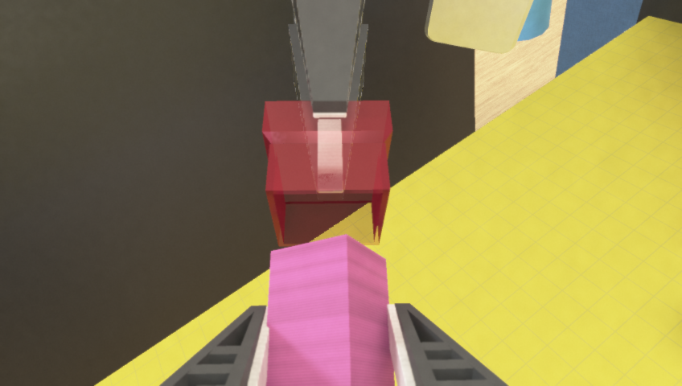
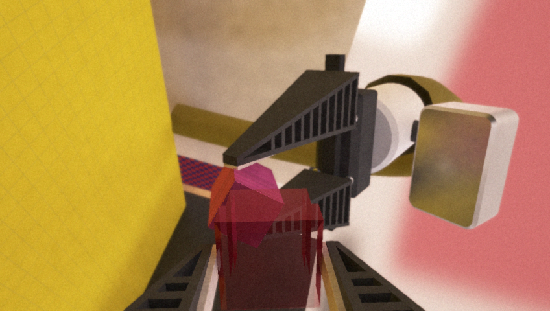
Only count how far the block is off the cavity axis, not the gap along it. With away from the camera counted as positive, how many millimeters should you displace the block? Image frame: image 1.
-7.4 mm
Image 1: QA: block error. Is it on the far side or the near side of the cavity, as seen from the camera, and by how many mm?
Far side, 7.4 mm
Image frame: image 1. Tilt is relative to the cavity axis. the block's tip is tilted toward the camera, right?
yes
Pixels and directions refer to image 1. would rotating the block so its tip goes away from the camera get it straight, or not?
yes
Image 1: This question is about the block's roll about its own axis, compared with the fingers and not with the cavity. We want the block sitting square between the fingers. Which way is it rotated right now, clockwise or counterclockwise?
Right now it's rotated counterclockwise, by 31°.
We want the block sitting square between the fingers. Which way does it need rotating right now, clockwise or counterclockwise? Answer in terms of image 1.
It needs rotating clockwise, by 31°.
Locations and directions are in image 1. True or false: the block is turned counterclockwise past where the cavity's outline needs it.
True
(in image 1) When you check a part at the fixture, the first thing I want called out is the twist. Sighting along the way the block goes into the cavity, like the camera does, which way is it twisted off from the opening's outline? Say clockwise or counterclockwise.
counterclockwise
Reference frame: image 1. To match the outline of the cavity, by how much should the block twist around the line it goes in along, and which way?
Clockwise, 31°.
